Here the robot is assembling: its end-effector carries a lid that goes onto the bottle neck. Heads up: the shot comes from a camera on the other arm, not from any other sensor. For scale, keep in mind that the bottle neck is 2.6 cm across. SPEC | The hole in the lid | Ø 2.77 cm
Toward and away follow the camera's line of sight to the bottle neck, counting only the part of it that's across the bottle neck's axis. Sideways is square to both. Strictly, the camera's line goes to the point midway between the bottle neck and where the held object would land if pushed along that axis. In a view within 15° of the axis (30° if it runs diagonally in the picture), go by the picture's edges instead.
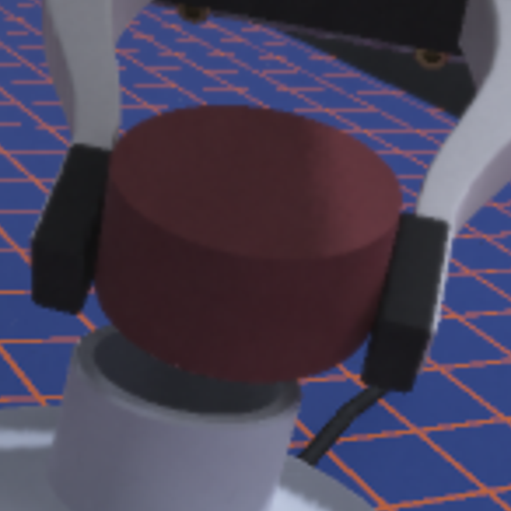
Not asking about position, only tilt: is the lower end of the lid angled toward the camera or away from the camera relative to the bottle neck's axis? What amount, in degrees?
Away, 13°
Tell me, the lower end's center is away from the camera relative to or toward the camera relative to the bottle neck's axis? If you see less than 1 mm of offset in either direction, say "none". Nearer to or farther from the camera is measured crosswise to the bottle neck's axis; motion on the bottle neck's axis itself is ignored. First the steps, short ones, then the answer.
Lower end at [234, 295], bottle neck at [188, 368]
Gap along the axis ≈ 8.6 mm
Pushed straight on, it lands at [218, 366]
Its miss has a component of 8.1 px away from the camera
Scale that way ≈ 3.76 px/mm
Offset = 8.1 / 3.76 = 2.2 mm
Answer: Away
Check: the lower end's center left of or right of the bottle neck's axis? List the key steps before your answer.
Lower end at [234, 295], bottle neck at [188, 368]
Gap along the axis ≈ 8.6 mm
Pushed straight on, it lands at [218, 366]
Its miss has a component of 28.3 px right
Scale that way ≈ 9.0 px/mm
Offset = 28.3 / 9.0 = 3.1 mm
Answer: Right
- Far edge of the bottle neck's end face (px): [199, 325]
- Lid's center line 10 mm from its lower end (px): [250, 215]
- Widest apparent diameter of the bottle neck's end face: 225 px
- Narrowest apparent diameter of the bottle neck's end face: 95 px
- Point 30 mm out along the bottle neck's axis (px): [243, 102]
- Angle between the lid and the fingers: 71°
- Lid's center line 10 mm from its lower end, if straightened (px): [253, 207]
